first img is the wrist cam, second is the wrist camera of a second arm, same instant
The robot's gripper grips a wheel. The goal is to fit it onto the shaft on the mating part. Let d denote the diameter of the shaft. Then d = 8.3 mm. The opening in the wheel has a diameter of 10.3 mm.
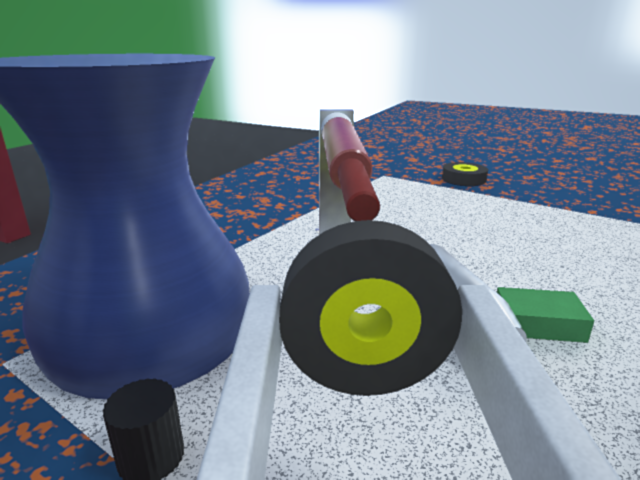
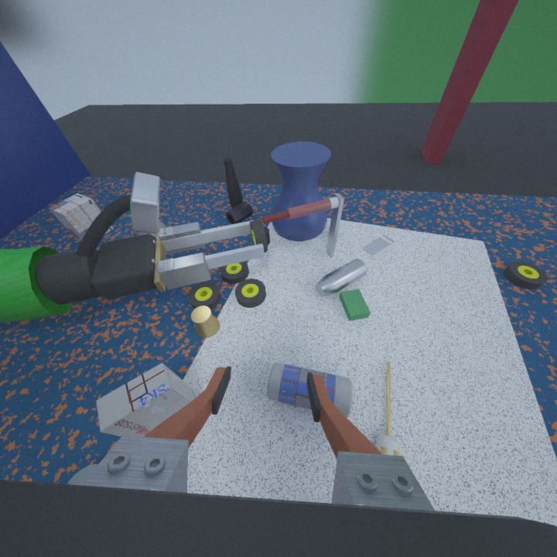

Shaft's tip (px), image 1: (363, 208)
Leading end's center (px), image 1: (365, 296)
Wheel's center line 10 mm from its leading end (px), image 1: (369, 317)
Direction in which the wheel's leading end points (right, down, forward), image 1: [0.00, -0.39, 0.92]
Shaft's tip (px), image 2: (263, 220)
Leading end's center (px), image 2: (263, 236)
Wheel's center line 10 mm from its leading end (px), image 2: (255, 237)
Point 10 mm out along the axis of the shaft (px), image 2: (255, 222)
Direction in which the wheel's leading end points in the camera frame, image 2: [0.95, -0.24, 0.18]
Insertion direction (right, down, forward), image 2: [0.94, -0.28, 0.18]
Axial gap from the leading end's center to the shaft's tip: 0.26 cm
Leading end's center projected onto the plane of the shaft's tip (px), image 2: (265, 235)
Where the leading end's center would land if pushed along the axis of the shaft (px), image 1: (364, 291)
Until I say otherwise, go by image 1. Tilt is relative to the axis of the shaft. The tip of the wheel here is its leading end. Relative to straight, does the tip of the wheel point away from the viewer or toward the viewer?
away
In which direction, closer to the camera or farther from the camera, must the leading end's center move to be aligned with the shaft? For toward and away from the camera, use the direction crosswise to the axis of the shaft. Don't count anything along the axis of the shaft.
Closer
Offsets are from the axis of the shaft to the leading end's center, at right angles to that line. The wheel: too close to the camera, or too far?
Too far
